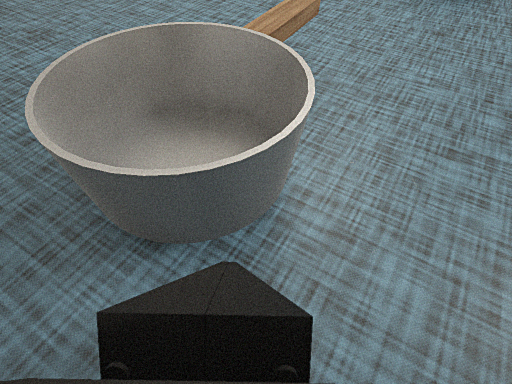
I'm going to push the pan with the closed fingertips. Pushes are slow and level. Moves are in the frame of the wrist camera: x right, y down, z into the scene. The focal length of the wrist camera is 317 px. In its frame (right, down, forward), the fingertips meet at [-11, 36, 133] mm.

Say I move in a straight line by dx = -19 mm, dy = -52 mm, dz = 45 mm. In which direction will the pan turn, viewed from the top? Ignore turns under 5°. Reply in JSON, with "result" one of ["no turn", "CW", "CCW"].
{"result": "no turn"}
